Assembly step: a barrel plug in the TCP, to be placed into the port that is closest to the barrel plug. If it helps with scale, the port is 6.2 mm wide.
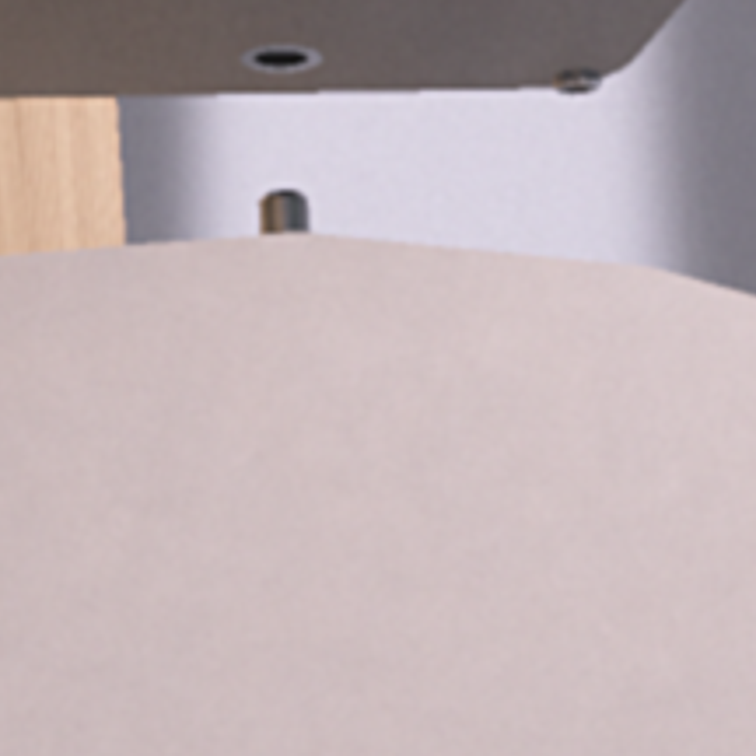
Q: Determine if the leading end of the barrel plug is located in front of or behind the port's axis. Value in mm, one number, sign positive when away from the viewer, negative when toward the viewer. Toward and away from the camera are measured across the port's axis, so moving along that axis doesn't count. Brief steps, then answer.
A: Tip at (282, 193), port at (281, 58)
Gap along the axis ≈ 14.9 mm
Pushed straight in, it lands at (281, 62)
Its miss has a component of 4.2 px away from the viewer
Scale that way ≈ 2.82 px/mm
Offset = 4.2 / 2.82 = 1.5 mm
=> 1.5
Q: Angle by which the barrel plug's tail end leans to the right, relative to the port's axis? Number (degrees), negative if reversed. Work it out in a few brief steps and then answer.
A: Tip at (282, 193)
10 mm back along its center line: (288, 287)
If it were straight, that would be at (283, 287)
The difference has a component of 5.1 px to the right
At about 9.5 px/mm, that's 5.1 / 9.5 = 0.5 mm
Its tail end leans asin(0.5 / 10) = 3° that way, so its tip points to the left
=> 3
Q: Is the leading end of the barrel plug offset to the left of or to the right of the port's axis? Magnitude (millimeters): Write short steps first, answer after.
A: Tip at (282, 193), port at (281, 58)
Gap along the axis ≈ 14.9 mm
Pushed straight in, it lands at (281, 62)
Its miss has a component of 0.6 px to the right
Scale that way ≈ 8.83 px/mm
Offset = 0.6 / 8.83 = 0.1 mm
=> 0.1 mm right
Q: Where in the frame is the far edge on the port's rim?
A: (281, 67)
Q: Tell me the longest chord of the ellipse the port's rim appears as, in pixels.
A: 55
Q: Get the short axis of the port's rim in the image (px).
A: 18
